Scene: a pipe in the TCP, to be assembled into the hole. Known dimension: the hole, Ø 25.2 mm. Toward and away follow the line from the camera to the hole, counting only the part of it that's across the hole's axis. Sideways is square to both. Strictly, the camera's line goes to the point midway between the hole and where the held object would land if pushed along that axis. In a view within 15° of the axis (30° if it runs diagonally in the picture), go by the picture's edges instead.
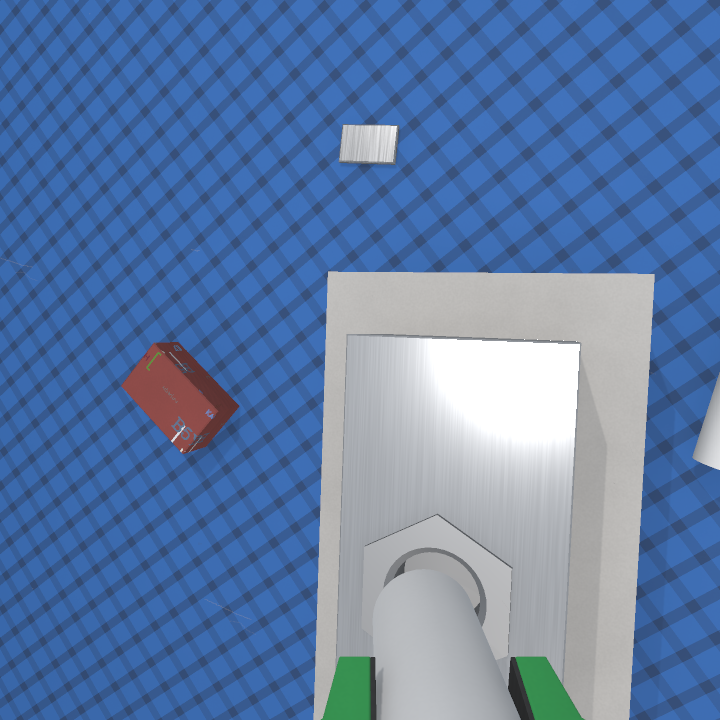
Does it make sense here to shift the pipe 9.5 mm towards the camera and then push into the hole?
Not yet. That move goes the wrong way. Tilt the pipe's tail end 15° left and 9° away from the camera, pivoting on its tip. Shift the pipe 9.5 mm away from the camera. Then slide it straight in.
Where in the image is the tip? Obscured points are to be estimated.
[423, 619]
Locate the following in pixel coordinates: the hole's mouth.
[433, 599]
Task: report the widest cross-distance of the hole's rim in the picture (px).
95
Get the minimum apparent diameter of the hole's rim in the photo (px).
83
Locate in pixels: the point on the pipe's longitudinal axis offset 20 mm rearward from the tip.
[433, 664]
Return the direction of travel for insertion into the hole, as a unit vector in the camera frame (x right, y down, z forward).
[0.30, -0.03, 0.95]
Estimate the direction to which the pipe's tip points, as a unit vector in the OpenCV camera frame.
[0.00, -0.01, 1.00]
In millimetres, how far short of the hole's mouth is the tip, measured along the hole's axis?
30.7 mm
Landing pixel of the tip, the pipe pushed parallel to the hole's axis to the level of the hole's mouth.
[446, 570]
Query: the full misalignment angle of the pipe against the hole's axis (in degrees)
18
